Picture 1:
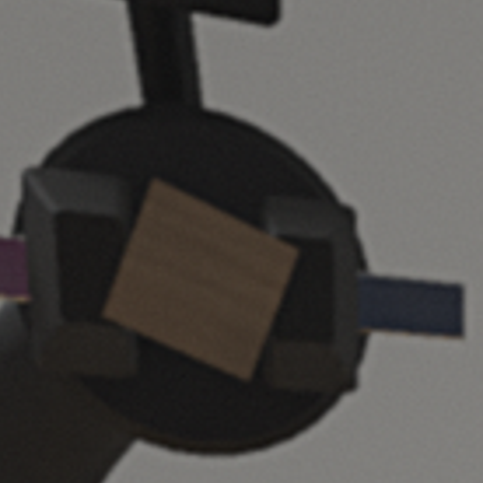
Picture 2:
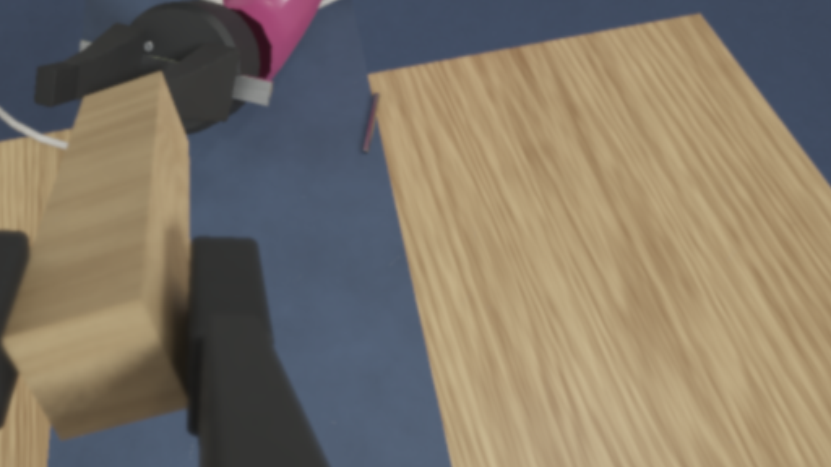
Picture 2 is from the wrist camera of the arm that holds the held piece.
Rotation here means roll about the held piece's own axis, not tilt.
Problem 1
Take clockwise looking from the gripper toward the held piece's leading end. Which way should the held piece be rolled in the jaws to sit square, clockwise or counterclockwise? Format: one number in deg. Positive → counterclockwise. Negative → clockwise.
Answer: -21

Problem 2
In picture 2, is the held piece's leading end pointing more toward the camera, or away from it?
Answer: away

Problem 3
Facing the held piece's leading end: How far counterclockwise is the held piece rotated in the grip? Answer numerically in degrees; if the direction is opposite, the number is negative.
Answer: -21

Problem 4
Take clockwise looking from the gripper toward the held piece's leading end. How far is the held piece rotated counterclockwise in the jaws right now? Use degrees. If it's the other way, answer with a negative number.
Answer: 21
